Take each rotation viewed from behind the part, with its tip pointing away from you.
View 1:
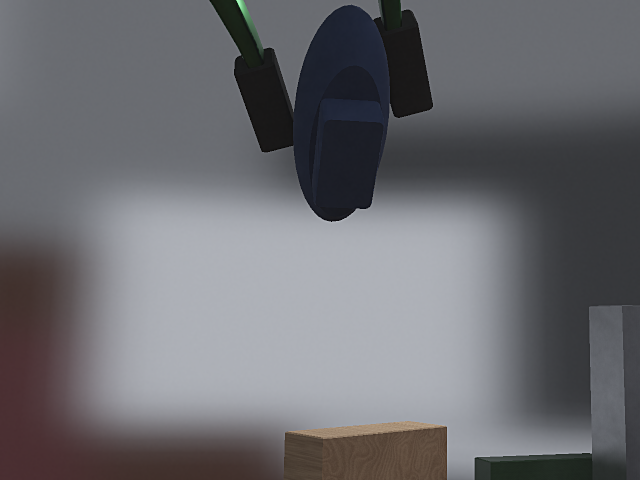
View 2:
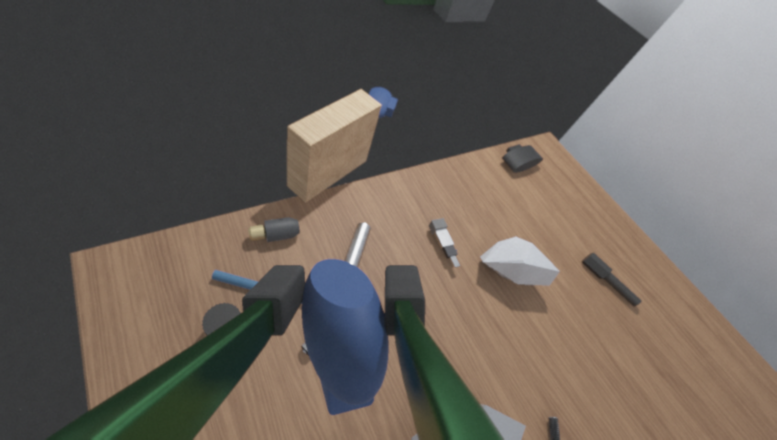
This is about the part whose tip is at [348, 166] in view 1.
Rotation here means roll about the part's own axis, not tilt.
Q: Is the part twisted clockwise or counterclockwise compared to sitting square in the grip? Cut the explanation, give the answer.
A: Counterclockwise
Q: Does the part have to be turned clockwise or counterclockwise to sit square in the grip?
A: Clockwise
